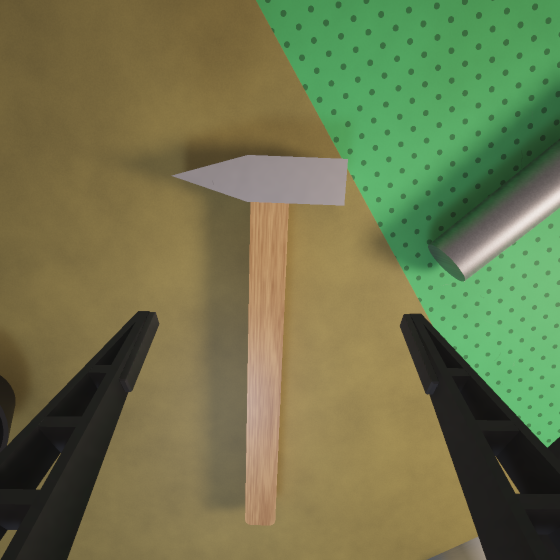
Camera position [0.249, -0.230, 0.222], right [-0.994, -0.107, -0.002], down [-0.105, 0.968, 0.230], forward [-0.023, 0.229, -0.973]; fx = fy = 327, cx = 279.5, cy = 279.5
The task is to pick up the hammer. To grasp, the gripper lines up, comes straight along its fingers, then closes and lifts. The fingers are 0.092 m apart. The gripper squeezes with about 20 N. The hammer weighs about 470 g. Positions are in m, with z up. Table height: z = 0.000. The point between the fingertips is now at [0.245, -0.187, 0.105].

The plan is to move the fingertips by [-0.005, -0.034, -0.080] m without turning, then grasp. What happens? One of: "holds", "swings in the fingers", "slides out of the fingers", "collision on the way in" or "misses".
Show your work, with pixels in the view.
Open fingertips: [216, 217] and [371, 219]
Their height above the table: 0.024 m
Way in: clear.
Between the pads: nothing. They close 0.004 m short of it.
Answer: misses

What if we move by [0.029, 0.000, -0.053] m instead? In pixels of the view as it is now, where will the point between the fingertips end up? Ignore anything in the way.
[225, 278]

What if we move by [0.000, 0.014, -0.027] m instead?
[276, 327]

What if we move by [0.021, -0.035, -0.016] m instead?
[236, 215]

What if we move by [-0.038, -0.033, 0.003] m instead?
[396, 243]

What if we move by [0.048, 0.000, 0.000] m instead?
[153, 305]

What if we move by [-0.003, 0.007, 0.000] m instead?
[286, 335]

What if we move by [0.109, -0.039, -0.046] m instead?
[63, 186]

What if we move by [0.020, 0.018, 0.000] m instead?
[223, 355]
